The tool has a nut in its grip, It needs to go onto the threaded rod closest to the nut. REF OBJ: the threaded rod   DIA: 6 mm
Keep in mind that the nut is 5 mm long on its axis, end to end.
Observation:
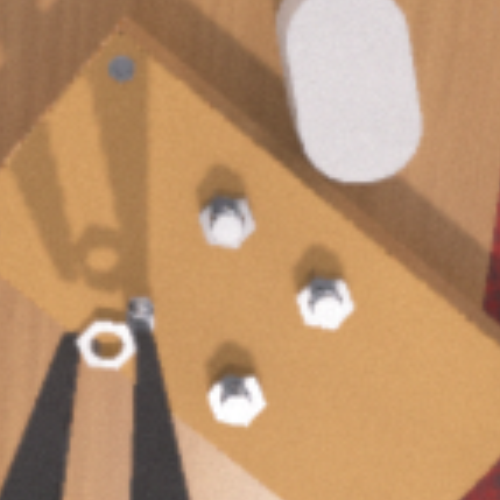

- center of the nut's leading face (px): (107, 328)
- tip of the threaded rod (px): (137, 330)
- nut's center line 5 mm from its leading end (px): (106, 345)
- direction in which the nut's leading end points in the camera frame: [-0.02, -0.34, 0.94]
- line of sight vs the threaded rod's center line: 26°
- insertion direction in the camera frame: [0.03, -0.14, 0.99]
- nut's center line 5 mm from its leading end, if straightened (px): (105, 340)
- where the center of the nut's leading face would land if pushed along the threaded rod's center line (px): (108, 325)
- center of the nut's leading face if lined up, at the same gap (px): (137, 333)
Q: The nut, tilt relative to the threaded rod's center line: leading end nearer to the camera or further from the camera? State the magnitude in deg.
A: Hard to tell from this view: probably between 23° nearer and 11° further. A closer look or another angle would help.
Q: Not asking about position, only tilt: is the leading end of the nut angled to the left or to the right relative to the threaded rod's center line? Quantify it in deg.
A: Can't tell exactly from this view: probably between 17° left and 15° right. I'd look again from closer, or from another side.
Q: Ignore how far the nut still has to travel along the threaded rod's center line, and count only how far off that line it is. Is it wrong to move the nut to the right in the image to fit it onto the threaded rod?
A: No
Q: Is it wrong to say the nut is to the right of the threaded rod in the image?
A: Yes
